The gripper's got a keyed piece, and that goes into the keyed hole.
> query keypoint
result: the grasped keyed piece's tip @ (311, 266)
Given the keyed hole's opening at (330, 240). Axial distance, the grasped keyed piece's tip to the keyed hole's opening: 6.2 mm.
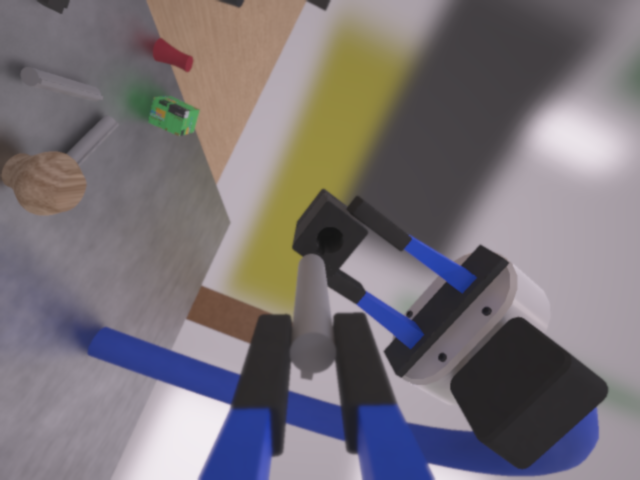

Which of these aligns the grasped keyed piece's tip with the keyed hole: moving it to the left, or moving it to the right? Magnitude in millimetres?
9.5 mm right
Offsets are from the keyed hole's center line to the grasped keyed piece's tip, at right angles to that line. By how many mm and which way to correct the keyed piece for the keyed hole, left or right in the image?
9.5 mm right
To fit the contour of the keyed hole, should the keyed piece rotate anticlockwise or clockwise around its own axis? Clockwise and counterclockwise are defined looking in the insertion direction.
clockwise
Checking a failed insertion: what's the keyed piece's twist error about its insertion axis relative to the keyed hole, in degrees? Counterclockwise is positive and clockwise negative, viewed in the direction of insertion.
24°
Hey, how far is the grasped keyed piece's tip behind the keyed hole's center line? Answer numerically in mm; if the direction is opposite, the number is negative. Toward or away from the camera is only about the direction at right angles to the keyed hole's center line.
9.2
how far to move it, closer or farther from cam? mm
closer, 9.2 mm
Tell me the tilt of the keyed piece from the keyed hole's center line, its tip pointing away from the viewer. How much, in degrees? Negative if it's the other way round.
0
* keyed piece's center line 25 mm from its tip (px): (311, 289)
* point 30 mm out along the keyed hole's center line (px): (335, 261)
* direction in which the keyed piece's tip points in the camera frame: [-0.02, -0.24, 0.97]
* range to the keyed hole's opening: 14.8 cm
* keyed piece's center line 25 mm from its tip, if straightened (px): (311, 289)
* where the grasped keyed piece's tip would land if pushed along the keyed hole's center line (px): (311, 262)
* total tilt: 0°
